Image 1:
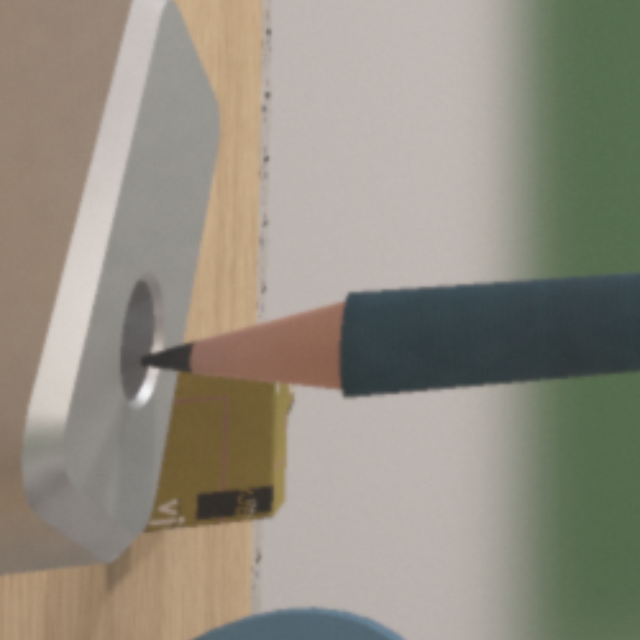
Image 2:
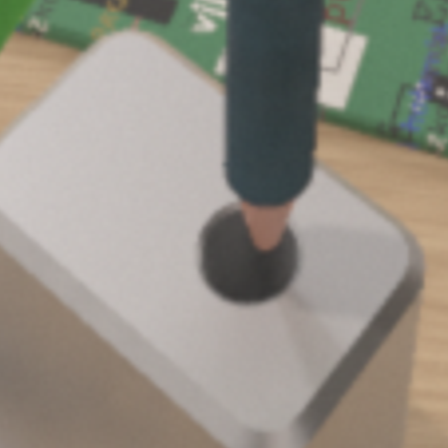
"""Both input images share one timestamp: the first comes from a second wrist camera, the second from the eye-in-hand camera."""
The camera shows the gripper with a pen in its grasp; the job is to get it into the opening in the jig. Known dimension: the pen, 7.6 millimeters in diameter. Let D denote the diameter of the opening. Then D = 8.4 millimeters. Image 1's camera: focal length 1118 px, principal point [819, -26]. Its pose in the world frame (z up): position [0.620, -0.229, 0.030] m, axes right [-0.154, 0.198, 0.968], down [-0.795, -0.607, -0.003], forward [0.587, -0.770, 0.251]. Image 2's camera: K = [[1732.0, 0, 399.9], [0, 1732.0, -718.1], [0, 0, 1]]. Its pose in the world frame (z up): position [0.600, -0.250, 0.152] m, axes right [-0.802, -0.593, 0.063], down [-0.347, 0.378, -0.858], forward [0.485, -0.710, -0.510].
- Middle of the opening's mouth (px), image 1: [143, 339]
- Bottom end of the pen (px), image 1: [142, 361]
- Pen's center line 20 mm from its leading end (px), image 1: [436, 337]
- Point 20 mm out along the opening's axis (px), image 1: [435, 317]
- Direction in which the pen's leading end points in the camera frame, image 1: [-0.97, 0.00, -0.25]
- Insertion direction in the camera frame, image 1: [-0.97, 0.00, -0.25]
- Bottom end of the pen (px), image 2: [265, 259]
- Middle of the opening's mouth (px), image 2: [250, 251]
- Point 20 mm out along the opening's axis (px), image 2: [255, 109]
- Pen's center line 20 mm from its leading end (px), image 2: [271, 116]
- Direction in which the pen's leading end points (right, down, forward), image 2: [-0.06, 0.86, 0.51]
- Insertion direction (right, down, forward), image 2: [-0.06, 0.86, 0.51]
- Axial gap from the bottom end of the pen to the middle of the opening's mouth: 0 mm
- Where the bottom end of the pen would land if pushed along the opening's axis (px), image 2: [265, 260]
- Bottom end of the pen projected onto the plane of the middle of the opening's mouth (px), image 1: [140, 361]
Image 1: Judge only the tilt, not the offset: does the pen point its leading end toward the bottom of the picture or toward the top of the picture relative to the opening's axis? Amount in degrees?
0°
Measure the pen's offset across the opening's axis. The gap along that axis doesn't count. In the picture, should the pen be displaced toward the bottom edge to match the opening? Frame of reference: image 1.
No
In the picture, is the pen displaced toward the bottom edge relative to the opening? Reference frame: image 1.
Yes
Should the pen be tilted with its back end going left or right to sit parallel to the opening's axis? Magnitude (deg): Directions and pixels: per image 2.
0°
